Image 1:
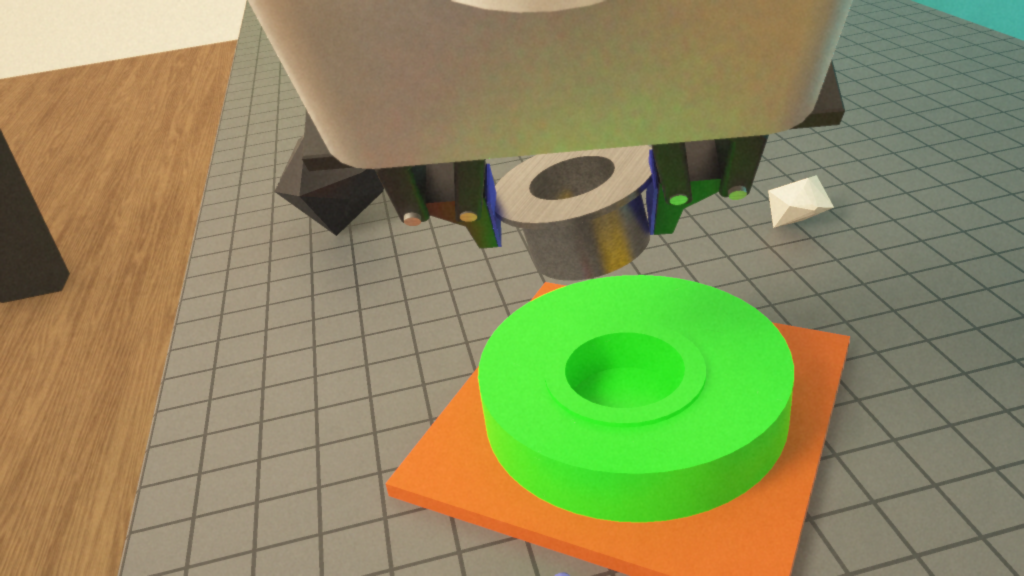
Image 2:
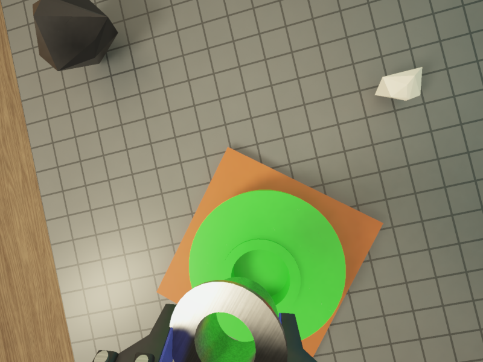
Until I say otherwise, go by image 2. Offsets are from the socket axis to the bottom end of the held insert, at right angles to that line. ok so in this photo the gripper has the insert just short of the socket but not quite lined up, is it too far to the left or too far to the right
too far to the left

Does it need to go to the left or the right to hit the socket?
right

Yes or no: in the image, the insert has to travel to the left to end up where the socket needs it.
No

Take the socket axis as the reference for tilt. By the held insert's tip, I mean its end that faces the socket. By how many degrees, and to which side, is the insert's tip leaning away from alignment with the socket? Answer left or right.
11 degrees, right

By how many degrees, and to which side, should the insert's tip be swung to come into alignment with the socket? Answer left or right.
11 degrees, left

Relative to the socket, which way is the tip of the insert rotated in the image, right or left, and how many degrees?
Right, 11 degrees
